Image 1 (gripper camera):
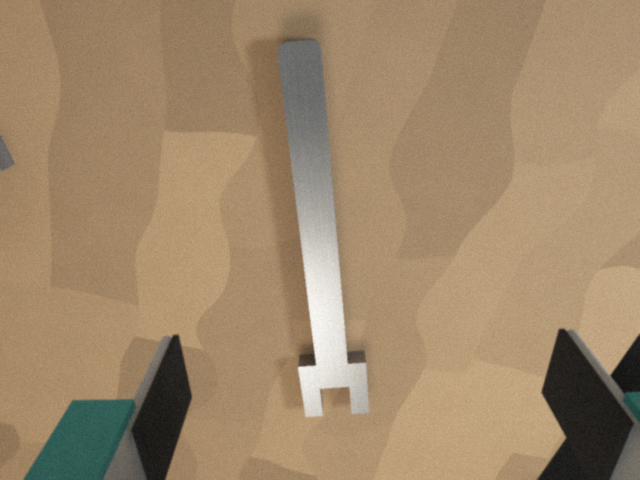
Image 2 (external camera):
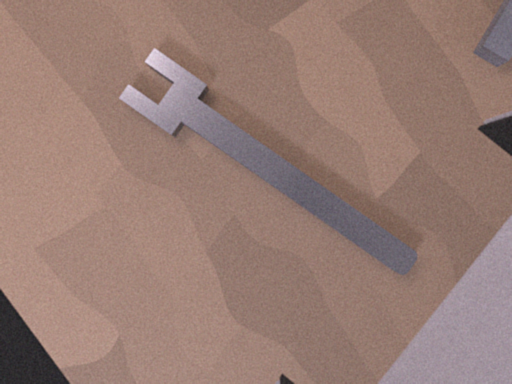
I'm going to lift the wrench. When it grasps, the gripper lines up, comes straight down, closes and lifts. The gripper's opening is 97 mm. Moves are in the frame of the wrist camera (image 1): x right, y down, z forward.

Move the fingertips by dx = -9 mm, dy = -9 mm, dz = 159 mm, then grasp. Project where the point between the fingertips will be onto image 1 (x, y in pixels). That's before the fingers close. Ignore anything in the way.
(324, 279)

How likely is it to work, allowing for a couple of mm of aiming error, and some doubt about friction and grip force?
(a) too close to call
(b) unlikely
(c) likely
c
